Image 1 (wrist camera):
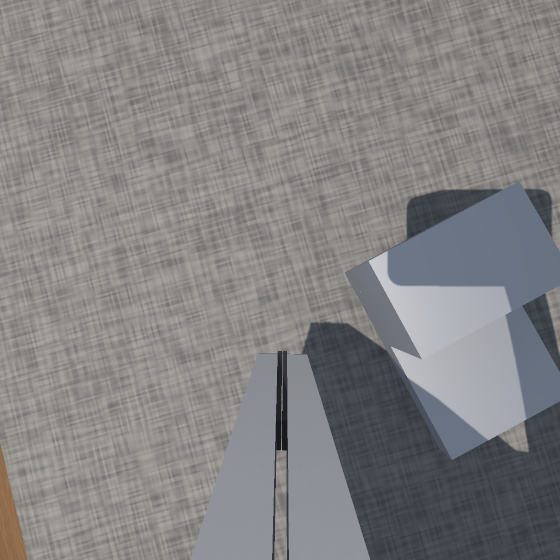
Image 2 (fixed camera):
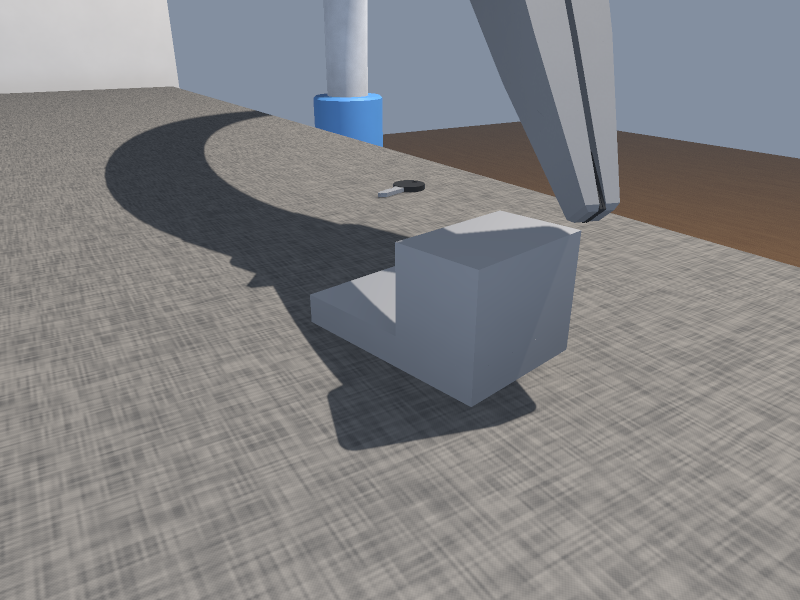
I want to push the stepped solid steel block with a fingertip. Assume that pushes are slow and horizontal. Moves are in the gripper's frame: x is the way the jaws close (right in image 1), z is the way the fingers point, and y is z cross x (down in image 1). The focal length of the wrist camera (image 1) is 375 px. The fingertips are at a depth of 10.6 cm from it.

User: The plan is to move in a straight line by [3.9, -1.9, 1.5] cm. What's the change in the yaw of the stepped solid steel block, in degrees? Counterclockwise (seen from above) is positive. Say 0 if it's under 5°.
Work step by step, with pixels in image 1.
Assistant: The push goes from [282, 366] to [419, 282].
In image 1, it goes mostly right.
The center of mass is at [450, 302]. Projected to the push's height, it's at [478, 302].
The push's line passes above the center of mass.
Pushing right, above the center of mass, turns it clockwise.
Answer: -17

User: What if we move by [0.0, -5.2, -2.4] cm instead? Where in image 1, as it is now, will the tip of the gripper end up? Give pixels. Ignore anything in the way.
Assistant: [283, 244]

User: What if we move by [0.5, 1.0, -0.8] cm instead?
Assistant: [298, 412]

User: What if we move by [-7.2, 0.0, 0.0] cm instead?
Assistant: [30, 363]
